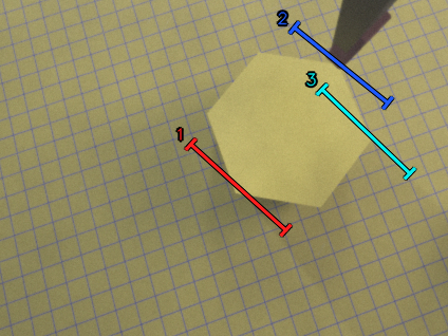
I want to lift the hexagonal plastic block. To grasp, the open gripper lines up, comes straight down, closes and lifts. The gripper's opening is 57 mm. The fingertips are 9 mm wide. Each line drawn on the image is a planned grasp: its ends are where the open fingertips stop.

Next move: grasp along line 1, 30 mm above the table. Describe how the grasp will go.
It slips out as the fingers close.
